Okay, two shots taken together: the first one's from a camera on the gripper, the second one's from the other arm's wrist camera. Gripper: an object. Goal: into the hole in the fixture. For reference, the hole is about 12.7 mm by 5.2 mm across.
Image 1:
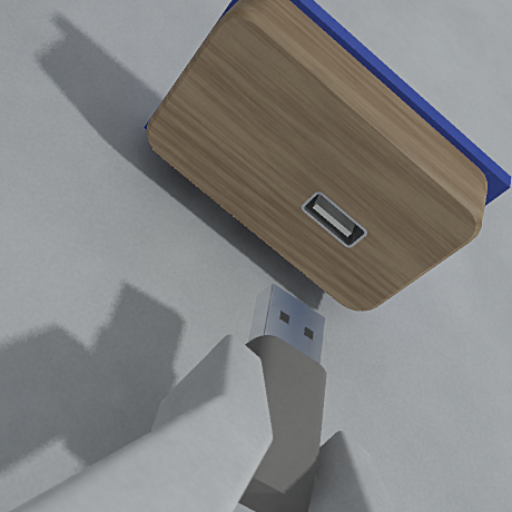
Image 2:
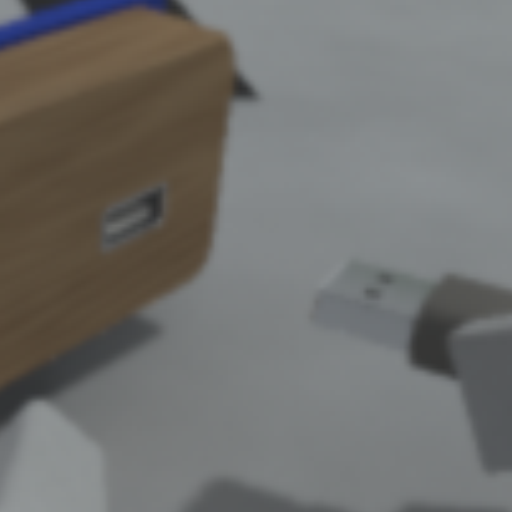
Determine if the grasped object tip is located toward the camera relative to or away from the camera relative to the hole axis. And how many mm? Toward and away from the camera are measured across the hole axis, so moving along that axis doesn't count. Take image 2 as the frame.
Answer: toward, 2.2 mm
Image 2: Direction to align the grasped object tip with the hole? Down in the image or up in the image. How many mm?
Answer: down, 0.6 mm
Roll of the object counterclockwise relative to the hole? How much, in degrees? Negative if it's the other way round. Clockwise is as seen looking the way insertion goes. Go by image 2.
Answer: -4
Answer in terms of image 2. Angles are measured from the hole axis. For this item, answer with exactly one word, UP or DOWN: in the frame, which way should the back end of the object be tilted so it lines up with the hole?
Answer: DOWN
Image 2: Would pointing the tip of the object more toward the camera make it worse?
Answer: Yes
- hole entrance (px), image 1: (334, 220)
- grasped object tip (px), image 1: (291, 305)
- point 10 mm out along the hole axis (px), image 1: (322, 247)
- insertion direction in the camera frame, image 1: [0.36, -0.62, 0.70]
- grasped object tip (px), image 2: (329, 290)
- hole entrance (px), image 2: (133, 217)
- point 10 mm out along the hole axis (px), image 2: (194, 241)
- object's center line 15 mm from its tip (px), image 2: (452, 325)
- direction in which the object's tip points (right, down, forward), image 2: [-0.87, -0.30, 0.38]
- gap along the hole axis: 31.0 mm
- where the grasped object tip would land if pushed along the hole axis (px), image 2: (127, 209)
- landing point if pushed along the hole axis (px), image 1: (333, 210)
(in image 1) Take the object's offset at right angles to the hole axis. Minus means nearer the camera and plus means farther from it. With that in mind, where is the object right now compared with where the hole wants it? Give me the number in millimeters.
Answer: -2.1 mm
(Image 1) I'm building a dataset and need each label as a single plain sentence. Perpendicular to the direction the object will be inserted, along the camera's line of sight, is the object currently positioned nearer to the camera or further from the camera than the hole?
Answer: It is positioned nearer to the camera.
